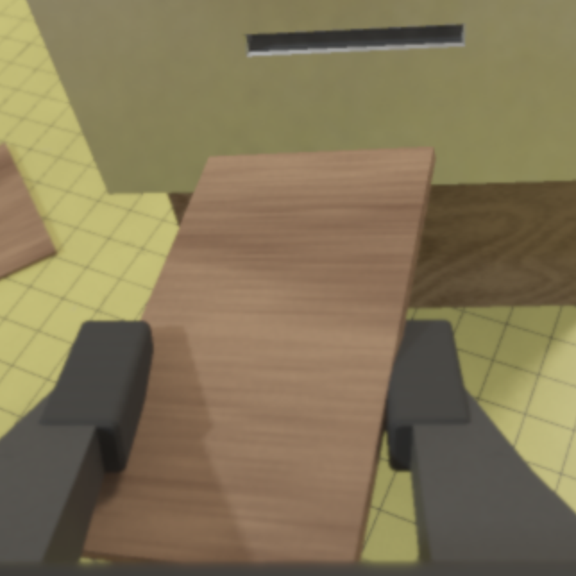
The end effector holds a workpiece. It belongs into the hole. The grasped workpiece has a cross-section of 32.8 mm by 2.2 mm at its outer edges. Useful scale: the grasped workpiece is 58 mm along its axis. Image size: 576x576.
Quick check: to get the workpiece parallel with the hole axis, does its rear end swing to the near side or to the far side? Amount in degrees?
0°
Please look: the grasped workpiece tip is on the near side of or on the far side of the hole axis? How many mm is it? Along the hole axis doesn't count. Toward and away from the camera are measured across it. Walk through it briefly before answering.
Leading end at (318, 156), hole at (353, 40)
Gap along the axis ≈ 25.8 mm
Pushed straight in, it lands at (326, 41)
Its miss has a component of 2.4 px to the far side
Scale that way ≈ 5.2 px/mm
Offset = 2.4 / 5.2 = 0.5 mm
So: 0.5 mm to the far side
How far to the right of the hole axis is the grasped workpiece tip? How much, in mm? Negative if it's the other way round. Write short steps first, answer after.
Leading end at (318, 156), hole at (353, 40)
Gap along the axis ≈ 25.8 mm
Pushed straight in, it lands at (326, 41)
Its miss has a component of 27.2 px left
Scale that way ≈ 6.33 px/mm
Offset = 27.2 / 6.33 = 4.3 mm
So: -4.3
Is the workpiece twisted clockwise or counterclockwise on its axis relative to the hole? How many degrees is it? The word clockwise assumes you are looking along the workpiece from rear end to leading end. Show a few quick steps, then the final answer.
Across its leading end, its midline runs from (212, 160) to (435, 151)
Matched to the hole, that would run from (207, 147) to (436, 166)
So it's rolled about 10° counterclockwise
So: 10° counterclockwise
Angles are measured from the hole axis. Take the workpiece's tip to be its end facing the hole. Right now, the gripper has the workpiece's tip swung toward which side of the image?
Right
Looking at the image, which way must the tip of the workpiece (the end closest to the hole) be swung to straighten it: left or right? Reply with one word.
left
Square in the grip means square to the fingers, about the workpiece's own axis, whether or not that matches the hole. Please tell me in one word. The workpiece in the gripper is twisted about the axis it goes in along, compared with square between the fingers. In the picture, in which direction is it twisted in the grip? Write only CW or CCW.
CCW
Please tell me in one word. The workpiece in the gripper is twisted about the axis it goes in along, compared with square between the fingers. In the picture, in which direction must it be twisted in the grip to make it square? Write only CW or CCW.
CW
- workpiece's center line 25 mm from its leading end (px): (274, 298)
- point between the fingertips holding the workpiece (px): (267, 342)
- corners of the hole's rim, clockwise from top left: (245, 36), (463, 25), (462, 44), (248, 53)
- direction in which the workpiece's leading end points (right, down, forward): [0.20, -0.76, 0.62]
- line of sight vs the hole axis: 37°
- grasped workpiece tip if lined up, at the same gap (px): (349, 155)
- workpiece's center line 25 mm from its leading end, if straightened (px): (308, 302)
